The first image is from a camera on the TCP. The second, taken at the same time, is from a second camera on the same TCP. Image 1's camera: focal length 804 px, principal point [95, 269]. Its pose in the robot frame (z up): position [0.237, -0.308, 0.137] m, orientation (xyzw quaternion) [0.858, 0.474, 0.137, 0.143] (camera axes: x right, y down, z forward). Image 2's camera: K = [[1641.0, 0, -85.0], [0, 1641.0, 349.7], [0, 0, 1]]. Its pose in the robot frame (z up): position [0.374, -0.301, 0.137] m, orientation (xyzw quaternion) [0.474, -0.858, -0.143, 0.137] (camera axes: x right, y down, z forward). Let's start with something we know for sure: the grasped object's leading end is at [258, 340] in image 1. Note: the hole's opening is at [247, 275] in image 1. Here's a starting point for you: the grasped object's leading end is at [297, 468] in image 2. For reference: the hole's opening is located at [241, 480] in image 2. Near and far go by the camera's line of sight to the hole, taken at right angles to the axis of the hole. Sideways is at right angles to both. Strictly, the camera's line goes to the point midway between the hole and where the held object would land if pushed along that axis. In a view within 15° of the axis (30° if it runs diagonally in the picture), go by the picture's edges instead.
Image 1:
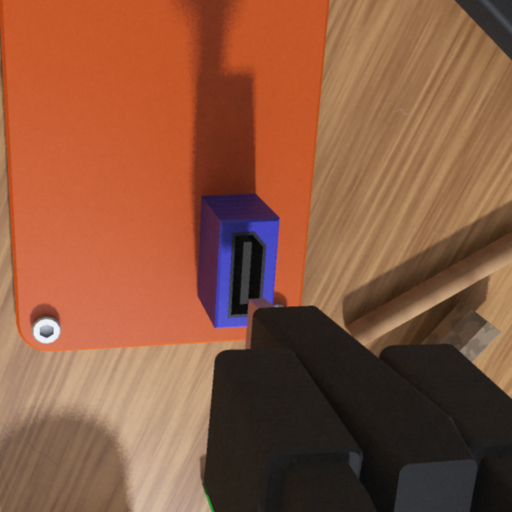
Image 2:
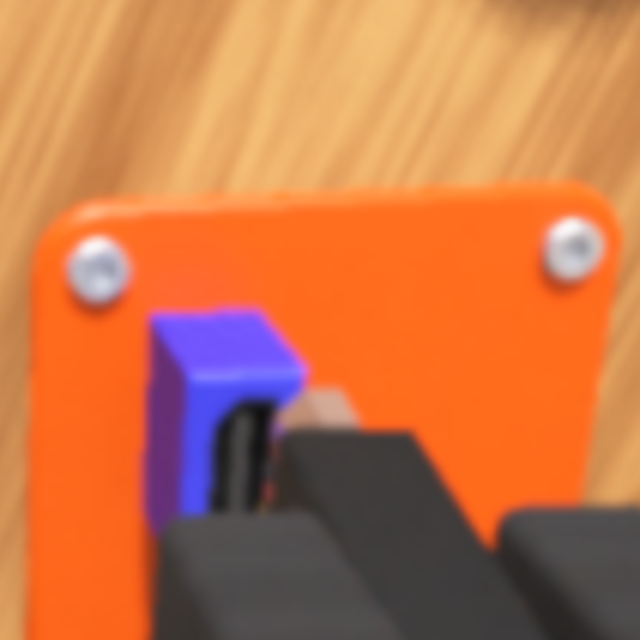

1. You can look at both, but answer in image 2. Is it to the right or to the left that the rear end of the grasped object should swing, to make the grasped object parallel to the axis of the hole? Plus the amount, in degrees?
Right, 5°
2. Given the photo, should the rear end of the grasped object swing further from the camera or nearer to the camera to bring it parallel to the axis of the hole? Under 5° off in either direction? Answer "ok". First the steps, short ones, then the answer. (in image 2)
Tip at [297, 468]
10 mm back along its center line: [332, 540]
If it were straight, that would be at [341, 530]
The difference has a component of 4.2 px further from the camera
At about 11.88 px/mm, that's 4.2 / 11.88 = 0.4 mm
Its rear end leans asin(0.4 / 10) = 2° that way, so its tip points nearer to the camera
Answer: ok
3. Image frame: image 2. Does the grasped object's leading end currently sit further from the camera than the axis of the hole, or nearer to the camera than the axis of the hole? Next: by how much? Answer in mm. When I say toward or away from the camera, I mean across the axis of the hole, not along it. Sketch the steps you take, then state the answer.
Image 2: tip at [297, 468], hole at [241, 480]
Image 1: tip at [258, 340], hole at [247, 275]
Let g be the gap along the axis, d the offset away from image 2's camera, and s the offset to the right in image 2
s ≈ 4.2 mm
In image 2 it looks 1.4 mm out along the axis: 0.52 g + 0.85 d - 0.02 s = 1.4
In image 1 it looks 9.3 mm out along the axis: 0.47 g - 0.88 d - 0.03 s = 9.3
Solving: g = 10.9 mm, d = -4.9 mm
Answer: Nearer, 4.9 mm
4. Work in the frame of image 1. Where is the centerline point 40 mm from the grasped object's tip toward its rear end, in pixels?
[384, 478]
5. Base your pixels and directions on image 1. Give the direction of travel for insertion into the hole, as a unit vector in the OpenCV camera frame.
[-0.10, -0.37, 0.92]
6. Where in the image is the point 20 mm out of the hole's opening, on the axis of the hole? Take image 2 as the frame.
[318, 603]
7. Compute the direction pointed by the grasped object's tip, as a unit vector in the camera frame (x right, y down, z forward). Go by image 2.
[-0.04, -0.45, 0.89]
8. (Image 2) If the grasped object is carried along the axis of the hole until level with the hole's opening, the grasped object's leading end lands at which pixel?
[255, 410]
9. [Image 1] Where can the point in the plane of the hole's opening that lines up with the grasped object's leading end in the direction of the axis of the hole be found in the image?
[240, 310]
